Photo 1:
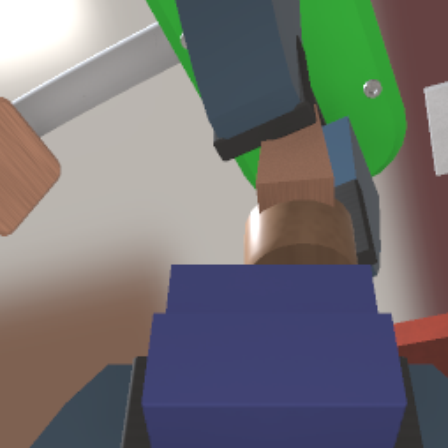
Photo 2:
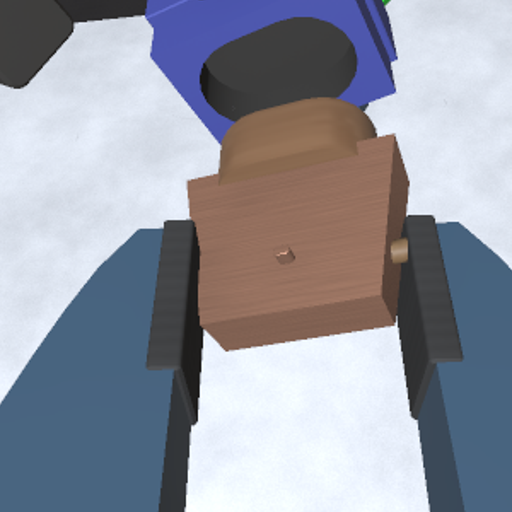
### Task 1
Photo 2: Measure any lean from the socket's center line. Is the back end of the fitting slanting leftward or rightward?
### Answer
It slants leftward.
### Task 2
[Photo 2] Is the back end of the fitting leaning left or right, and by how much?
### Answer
Left, 3°
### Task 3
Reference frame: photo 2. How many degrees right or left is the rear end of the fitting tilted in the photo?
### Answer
3° left.
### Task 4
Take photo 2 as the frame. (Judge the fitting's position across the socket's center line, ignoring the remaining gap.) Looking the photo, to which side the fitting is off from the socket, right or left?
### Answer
Right
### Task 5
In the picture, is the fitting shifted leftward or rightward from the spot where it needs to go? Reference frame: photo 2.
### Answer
It's shifted rightward.
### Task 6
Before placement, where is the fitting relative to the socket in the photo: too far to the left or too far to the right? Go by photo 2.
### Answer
It's too far to the right.
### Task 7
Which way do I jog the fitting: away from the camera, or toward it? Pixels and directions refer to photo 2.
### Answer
toward
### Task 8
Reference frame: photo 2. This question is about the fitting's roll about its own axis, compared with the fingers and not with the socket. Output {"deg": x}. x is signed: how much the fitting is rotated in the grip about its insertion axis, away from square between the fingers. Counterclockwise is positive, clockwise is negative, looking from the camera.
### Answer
{"deg": 19}
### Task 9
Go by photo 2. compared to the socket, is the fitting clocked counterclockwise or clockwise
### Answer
clockwise
